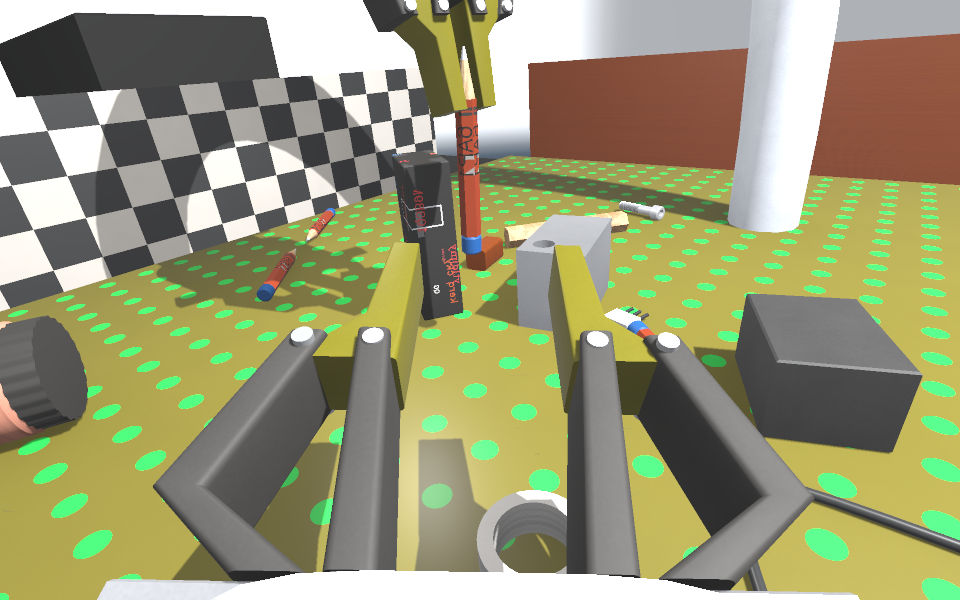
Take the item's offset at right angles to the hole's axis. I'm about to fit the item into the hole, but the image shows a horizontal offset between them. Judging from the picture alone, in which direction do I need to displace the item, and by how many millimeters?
Right, 37.8 mm.

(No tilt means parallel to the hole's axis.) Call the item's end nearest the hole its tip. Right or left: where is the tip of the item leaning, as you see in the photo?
left

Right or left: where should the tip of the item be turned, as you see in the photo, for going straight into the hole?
right

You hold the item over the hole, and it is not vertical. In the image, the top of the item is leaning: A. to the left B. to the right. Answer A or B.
B

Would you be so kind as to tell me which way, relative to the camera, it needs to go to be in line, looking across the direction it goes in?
Away from the camera

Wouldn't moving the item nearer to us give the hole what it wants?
No
